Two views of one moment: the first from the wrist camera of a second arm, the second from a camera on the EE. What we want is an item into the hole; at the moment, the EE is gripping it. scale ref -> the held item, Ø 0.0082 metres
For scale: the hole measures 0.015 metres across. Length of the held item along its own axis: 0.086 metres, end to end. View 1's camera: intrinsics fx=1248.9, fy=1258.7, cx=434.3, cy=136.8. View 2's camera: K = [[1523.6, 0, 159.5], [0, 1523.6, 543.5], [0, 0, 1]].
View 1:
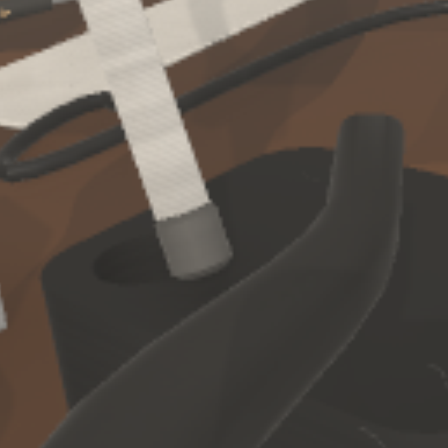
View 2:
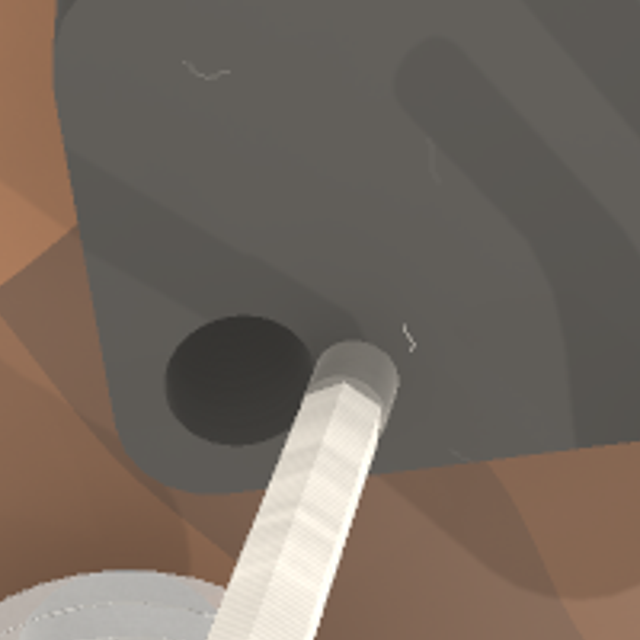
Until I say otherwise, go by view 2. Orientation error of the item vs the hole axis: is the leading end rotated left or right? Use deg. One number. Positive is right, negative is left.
18
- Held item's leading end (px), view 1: (204, 271)
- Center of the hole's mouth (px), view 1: (148, 258)
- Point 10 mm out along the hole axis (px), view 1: (136, 190)
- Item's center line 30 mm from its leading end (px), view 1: (127, 50)
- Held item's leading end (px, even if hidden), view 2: (358, 372)
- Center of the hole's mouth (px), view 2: (240, 382)
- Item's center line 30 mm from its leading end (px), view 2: (291, 557)
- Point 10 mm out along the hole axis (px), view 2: (247, 438)
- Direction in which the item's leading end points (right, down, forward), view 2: [0.28, -0.60, 0.75]
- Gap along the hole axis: 1.1 mm
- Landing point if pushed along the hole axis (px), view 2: (357, 366)
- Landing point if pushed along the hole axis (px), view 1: (205, 278)
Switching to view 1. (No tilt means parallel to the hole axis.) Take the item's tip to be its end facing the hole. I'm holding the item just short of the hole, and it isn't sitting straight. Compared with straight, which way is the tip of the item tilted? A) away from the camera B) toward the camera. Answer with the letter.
B
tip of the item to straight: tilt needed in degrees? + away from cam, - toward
+16°
